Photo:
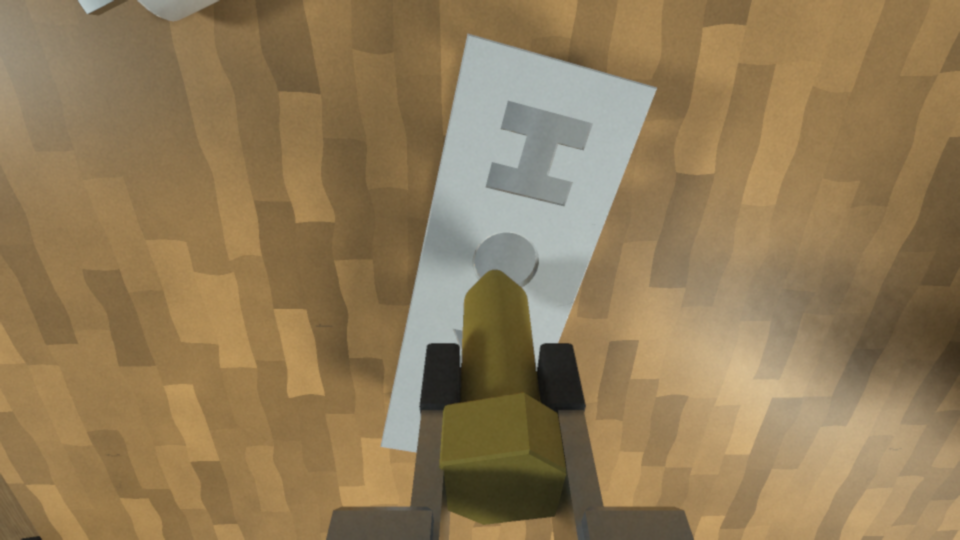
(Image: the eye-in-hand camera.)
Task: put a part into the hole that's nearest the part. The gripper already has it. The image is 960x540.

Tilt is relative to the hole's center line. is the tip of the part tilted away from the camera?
no
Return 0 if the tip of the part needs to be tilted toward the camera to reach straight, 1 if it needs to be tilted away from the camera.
1
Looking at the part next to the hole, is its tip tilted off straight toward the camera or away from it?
Its tip is tilted off toward the camera.
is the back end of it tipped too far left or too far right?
left
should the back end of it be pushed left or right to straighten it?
right
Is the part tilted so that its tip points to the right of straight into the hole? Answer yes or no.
yes
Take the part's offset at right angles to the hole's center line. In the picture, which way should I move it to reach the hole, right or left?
right
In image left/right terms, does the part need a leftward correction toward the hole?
No
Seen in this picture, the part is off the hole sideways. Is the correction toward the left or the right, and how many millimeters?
Toward the right, 4 mm
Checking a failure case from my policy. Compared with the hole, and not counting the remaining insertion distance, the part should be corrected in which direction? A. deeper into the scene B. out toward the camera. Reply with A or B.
B
